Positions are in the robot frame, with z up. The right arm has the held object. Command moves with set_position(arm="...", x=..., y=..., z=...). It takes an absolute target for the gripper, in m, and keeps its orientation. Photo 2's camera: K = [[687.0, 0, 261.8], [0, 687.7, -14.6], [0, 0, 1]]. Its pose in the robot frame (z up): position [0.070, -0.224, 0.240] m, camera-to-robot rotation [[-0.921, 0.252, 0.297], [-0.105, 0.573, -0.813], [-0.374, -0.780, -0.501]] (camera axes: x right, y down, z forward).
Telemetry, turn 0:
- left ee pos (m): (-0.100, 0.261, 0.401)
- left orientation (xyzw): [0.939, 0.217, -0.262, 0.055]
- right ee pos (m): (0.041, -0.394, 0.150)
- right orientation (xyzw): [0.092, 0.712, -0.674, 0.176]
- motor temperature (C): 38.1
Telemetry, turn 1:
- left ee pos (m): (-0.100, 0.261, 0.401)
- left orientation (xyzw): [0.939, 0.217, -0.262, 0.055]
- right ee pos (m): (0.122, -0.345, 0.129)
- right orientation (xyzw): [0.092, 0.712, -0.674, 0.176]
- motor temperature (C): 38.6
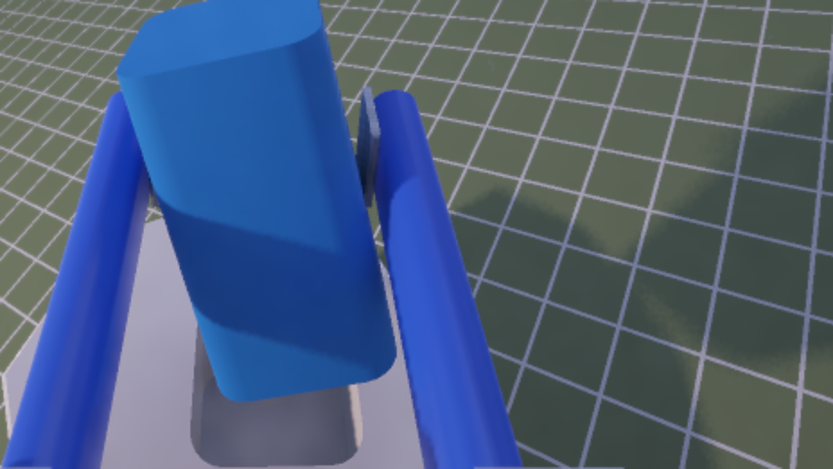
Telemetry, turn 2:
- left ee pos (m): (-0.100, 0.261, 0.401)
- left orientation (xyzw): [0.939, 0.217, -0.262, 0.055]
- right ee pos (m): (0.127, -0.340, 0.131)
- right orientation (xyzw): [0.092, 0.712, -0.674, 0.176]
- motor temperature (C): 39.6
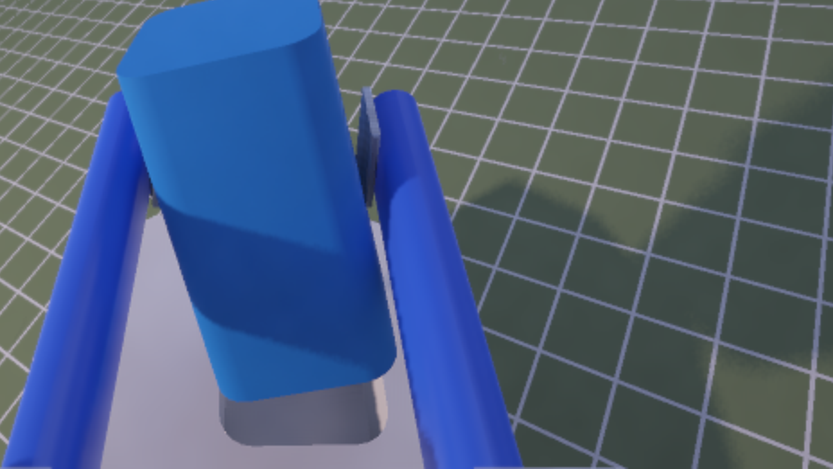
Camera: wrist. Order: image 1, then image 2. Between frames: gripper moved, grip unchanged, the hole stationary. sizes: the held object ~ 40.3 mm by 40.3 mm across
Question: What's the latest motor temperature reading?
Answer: 39.6 C
